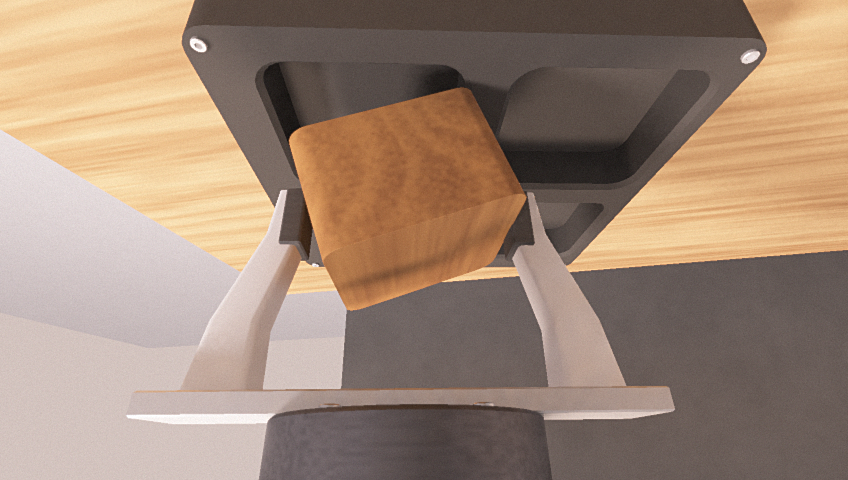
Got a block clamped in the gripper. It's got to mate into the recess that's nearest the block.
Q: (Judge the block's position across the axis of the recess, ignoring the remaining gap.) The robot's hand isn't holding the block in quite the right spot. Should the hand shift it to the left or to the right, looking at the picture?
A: It should shift it to the left.
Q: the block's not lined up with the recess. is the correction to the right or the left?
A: to the left
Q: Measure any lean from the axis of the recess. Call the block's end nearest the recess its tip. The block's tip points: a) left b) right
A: a
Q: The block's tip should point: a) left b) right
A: b
